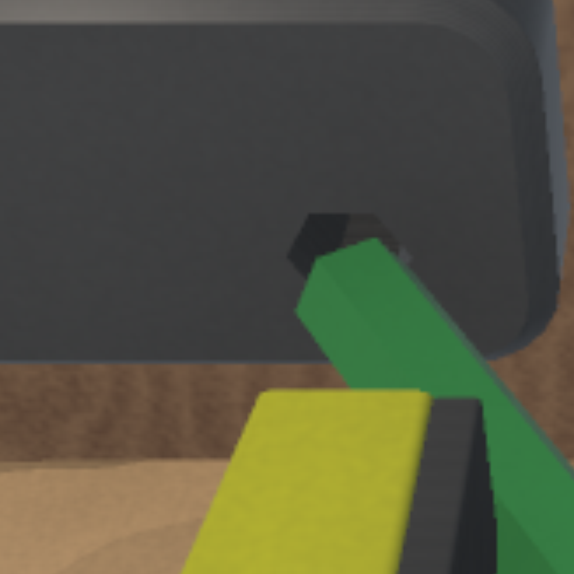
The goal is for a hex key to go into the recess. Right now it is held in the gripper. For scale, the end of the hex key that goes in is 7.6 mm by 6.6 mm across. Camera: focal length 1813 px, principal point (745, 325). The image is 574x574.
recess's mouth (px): (349, 257)
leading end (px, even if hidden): (350, 286)
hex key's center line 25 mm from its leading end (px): (544, 538)
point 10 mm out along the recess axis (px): (319, 360)
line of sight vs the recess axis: 39°
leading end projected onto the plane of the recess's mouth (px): (359, 256)

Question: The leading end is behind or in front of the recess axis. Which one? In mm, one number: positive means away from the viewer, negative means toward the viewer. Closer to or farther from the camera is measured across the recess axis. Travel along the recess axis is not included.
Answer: -0.3

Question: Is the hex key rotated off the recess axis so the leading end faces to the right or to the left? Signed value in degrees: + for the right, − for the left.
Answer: -31

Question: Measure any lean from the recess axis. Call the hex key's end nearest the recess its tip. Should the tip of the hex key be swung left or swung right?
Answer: It should be swung right.
